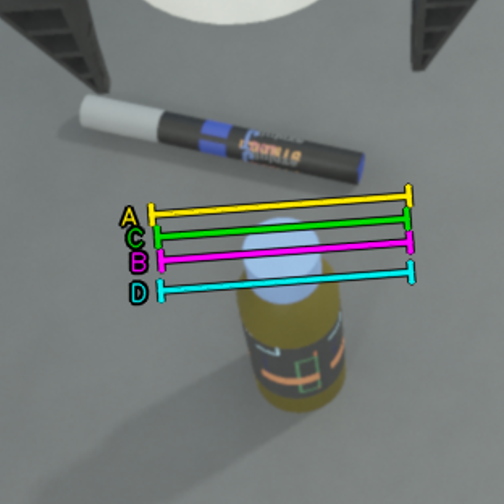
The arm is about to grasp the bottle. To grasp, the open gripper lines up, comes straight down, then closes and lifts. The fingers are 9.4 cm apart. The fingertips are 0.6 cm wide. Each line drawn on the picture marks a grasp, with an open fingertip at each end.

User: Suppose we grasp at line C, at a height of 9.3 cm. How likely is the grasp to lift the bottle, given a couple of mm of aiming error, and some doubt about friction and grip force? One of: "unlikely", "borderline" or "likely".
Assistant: unlikely
